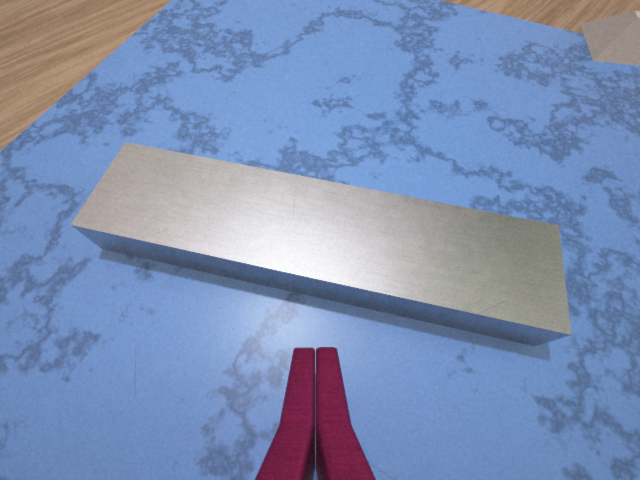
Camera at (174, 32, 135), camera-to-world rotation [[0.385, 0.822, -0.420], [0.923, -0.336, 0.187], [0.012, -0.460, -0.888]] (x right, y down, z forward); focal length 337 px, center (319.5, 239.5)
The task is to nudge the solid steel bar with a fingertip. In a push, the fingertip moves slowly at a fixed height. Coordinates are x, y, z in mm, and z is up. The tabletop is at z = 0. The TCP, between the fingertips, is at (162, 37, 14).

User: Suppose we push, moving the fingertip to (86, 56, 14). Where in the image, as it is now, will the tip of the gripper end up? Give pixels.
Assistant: (290, 183)

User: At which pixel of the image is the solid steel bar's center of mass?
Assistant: (317, 237)

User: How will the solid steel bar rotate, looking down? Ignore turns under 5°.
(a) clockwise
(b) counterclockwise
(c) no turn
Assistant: a
